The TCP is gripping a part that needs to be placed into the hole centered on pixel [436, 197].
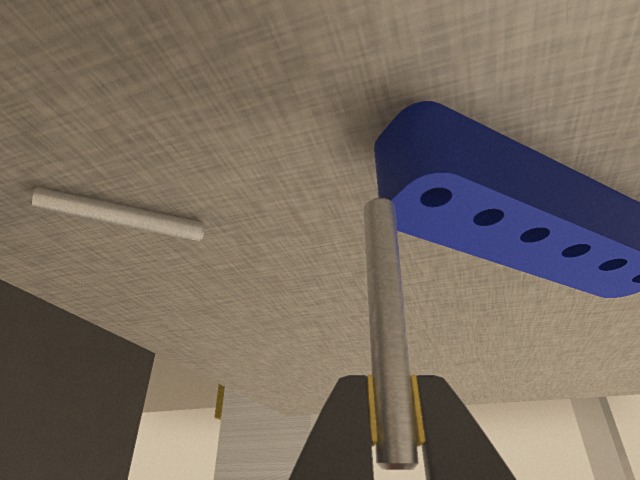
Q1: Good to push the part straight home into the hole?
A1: No. Tilt the part's rear end 4° to the near side, pivoting on its leading end. Move the part 17.1 mm right and 7.9 mm to the far side. Then slide it straight in.
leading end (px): (378, 204)
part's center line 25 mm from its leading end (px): (384, 281)
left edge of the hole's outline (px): (419, 200)
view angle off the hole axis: 53°
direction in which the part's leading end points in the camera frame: [0.01, -0.88, 0.48]
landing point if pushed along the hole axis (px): (377, 190)
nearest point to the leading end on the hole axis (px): (438, 210)
